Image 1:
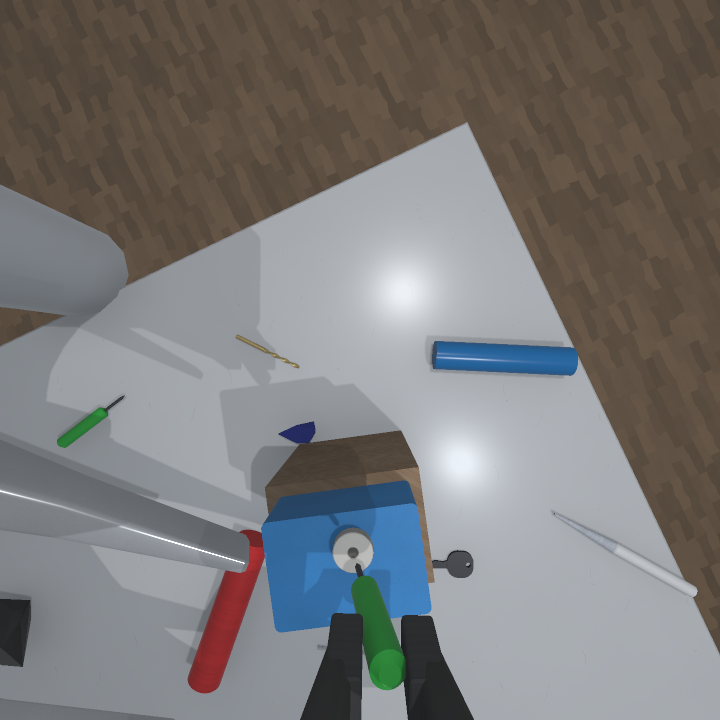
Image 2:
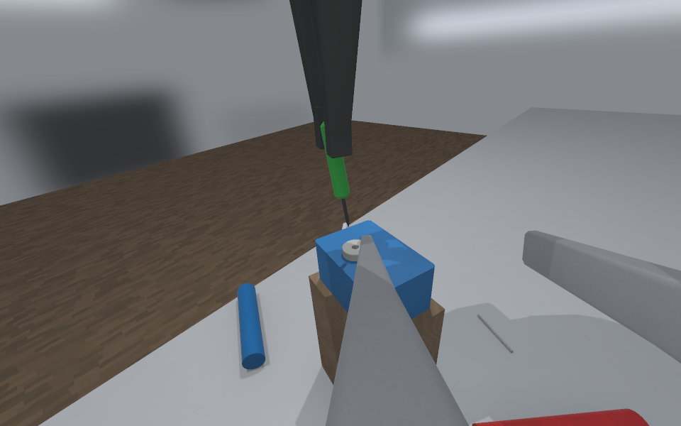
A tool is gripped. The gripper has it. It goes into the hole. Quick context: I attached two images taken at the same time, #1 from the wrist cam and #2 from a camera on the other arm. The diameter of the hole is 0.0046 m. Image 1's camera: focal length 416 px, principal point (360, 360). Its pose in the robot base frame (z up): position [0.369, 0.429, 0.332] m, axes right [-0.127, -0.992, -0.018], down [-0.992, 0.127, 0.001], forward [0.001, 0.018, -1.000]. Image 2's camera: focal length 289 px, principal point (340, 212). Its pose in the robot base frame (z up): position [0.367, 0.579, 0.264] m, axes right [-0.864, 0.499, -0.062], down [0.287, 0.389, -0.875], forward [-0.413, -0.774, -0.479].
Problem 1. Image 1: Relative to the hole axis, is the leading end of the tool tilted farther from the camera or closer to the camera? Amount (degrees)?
farther, 5°

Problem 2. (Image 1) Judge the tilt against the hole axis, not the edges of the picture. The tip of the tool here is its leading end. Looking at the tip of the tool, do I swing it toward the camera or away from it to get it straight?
Toward

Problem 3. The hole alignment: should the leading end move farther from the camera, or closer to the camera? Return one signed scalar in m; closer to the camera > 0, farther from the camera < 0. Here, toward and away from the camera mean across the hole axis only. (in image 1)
-0.0032

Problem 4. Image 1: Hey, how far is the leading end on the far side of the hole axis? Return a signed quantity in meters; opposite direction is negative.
-0.0032

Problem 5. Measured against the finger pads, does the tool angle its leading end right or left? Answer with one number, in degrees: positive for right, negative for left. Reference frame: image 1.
-8
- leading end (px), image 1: (356, 563)
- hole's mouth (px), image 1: (352, 553)
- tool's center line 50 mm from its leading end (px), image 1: (379, 638)
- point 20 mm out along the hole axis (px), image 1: (351, 577)
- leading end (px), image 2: (348, 226)
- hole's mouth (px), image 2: (355, 246)
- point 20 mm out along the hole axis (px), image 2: (354, 220)
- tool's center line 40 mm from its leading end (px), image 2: (336, 165)
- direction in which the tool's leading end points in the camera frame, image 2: [0.19, 0.91, 0.38]
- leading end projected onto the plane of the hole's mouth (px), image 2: (349, 246)
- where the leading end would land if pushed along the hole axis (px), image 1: (357, 546)

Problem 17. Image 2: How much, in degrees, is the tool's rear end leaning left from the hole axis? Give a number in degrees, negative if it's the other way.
7
